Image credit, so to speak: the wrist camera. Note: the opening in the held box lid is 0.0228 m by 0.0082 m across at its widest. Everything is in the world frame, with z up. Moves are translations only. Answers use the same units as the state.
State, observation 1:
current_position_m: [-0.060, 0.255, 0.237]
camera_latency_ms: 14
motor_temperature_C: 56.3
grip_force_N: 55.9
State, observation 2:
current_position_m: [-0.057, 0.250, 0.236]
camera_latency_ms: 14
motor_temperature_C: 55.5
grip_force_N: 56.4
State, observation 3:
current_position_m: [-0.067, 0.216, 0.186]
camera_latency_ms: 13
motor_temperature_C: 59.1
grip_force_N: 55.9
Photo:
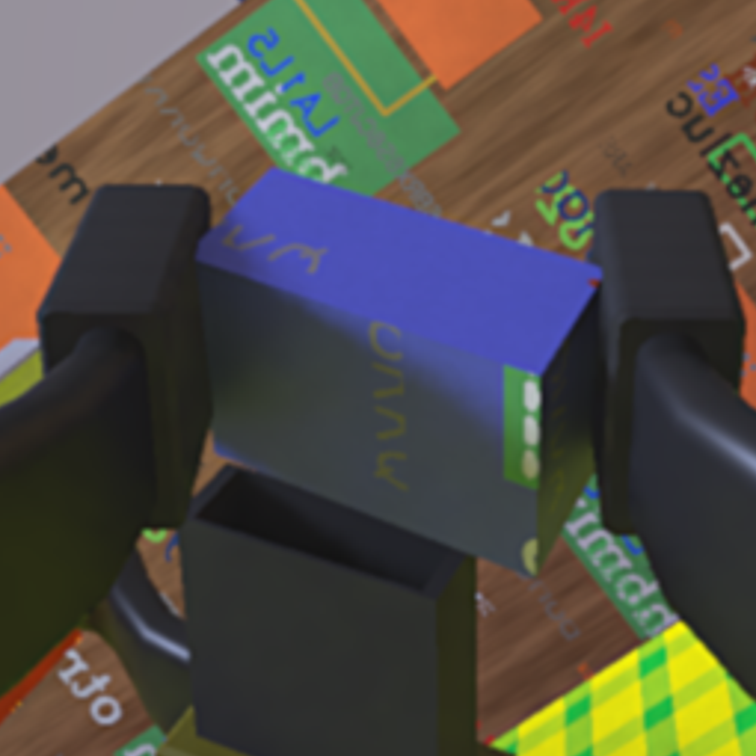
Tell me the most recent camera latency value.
13 ms
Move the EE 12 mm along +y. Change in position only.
[0.000, 0.012, 0.000]
